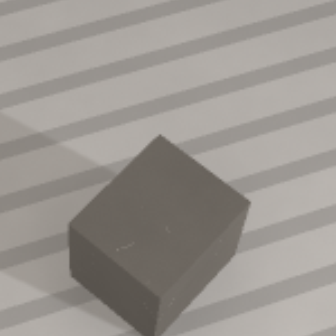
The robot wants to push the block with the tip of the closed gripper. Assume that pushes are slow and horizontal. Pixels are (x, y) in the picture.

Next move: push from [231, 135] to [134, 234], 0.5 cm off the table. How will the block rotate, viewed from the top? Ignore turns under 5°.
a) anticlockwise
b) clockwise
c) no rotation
a
